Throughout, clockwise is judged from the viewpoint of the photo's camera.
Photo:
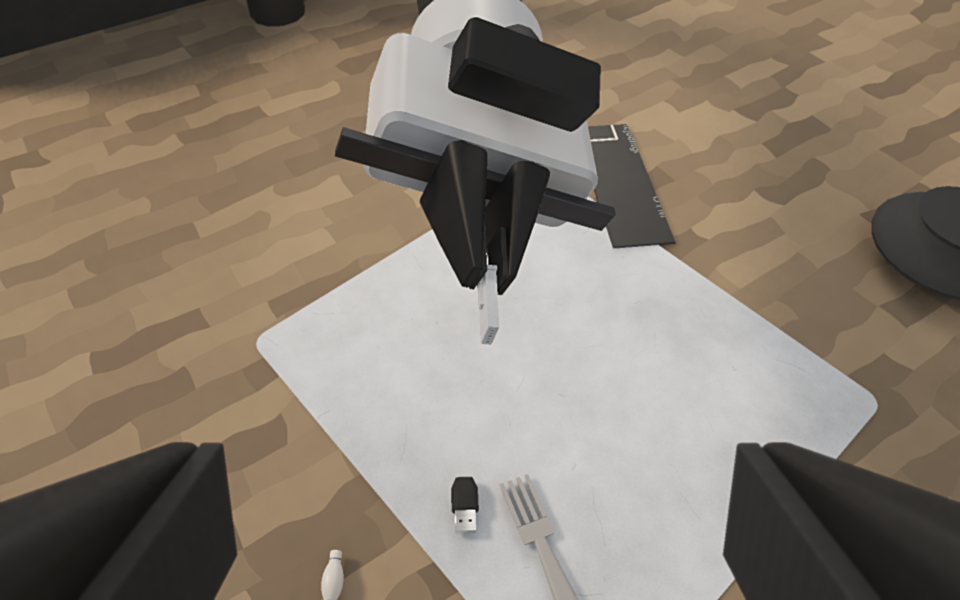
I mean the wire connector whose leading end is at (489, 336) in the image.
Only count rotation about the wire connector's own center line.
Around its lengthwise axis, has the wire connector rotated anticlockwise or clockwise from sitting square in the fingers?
anticlockwise
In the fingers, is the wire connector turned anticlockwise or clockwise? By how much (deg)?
11° anticlockwise
